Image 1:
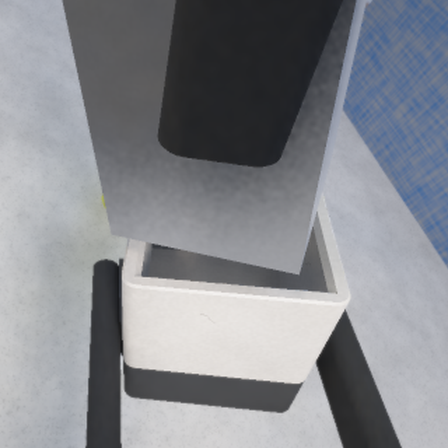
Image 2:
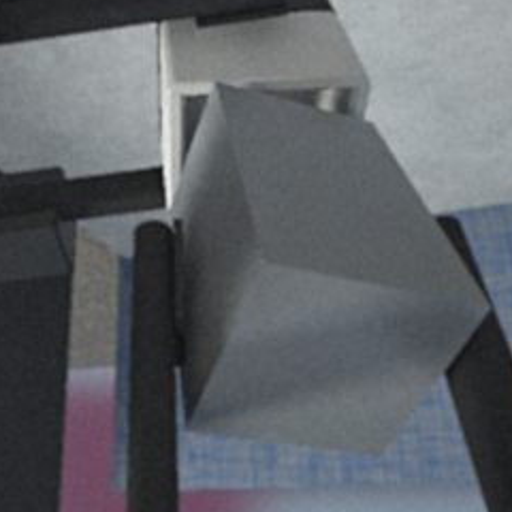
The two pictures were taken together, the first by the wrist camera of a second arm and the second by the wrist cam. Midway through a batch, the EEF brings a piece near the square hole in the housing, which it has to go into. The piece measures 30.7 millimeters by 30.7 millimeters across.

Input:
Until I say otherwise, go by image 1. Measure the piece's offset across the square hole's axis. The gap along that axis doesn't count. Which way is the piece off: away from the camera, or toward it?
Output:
toward
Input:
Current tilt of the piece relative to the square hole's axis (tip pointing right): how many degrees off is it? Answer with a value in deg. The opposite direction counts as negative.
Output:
+7
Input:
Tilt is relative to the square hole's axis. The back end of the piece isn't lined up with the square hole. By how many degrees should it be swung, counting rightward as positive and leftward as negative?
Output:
+7°
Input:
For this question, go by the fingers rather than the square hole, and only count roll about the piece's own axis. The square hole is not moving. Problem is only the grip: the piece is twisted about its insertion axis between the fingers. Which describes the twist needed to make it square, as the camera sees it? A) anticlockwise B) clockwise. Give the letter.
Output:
A
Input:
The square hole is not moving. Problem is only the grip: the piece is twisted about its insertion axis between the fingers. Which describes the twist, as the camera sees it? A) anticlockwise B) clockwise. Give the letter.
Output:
B
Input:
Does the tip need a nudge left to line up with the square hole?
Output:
No
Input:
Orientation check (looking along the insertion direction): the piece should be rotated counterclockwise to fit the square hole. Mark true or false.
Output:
True
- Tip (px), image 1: [226, 195]
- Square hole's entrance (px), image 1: [231, 219]
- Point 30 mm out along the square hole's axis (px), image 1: [267, 53]
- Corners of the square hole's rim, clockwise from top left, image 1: [155, 166], [304, 177], [330, 288], [141, 272]
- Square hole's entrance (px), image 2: [263, 162]
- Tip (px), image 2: [264, 174]
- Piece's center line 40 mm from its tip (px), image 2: [313, 320]
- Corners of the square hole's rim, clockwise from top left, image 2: [185, 97], [354, 91], [329, 215], [185, 223]
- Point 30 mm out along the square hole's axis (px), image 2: [292, 273]
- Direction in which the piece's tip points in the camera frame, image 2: [-0.09, -0.59, 0.80]
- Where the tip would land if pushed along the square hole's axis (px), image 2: [259, 154]
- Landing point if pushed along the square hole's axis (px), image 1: [221, 221]
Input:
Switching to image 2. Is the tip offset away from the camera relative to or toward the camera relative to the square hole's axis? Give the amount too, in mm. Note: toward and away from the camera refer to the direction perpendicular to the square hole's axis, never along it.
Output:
Toward, 2.1 mm
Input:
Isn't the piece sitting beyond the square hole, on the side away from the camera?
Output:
No
